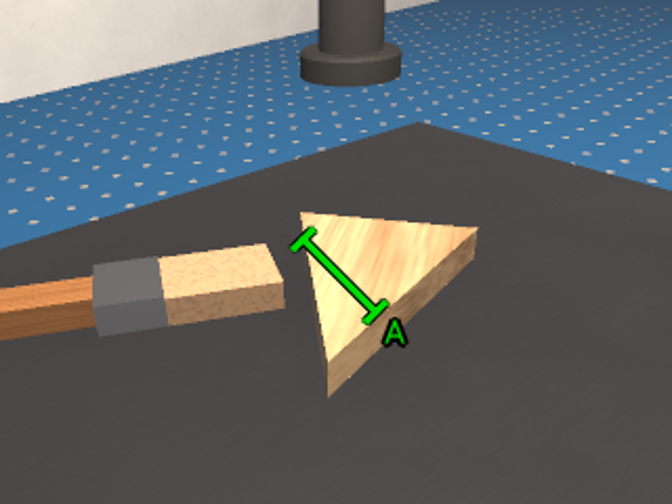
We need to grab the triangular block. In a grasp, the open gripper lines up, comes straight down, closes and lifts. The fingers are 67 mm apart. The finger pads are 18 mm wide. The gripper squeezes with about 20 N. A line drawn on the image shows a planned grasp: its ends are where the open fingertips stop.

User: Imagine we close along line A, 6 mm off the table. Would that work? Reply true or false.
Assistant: false
